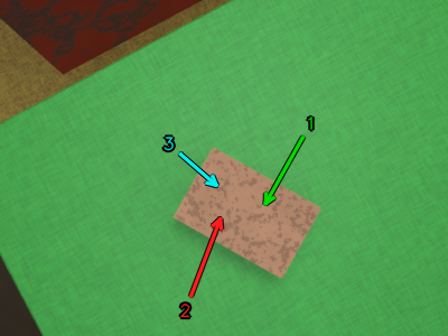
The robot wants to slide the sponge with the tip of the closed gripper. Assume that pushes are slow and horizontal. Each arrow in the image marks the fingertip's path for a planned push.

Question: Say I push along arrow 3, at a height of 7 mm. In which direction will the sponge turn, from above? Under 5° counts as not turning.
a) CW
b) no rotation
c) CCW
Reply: b
